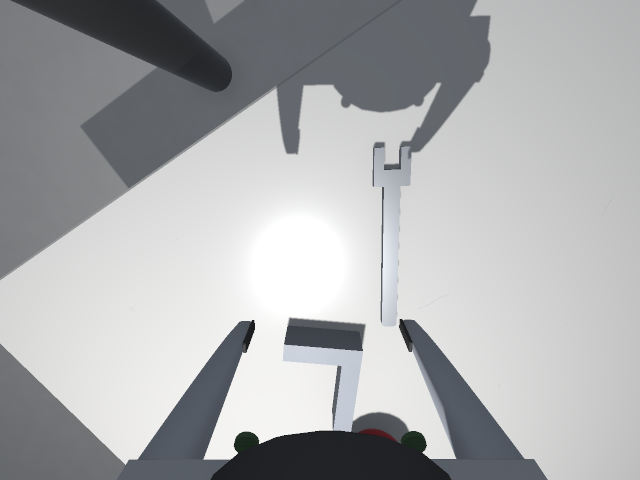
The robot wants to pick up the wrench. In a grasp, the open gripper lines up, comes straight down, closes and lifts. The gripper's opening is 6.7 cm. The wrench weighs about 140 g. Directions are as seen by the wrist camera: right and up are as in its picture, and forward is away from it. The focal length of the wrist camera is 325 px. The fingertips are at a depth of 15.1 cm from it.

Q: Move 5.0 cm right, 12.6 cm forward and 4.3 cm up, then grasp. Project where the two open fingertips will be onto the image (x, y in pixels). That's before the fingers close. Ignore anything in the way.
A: (343, 235) and (421, 234)

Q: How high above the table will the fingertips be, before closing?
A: 0.4 cm

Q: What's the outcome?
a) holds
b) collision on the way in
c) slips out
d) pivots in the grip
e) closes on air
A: a

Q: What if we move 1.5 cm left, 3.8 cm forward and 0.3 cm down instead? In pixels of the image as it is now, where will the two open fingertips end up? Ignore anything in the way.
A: (241, 312) and (356, 312)

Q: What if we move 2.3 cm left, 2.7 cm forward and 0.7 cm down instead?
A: (223, 324) and (345, 323)
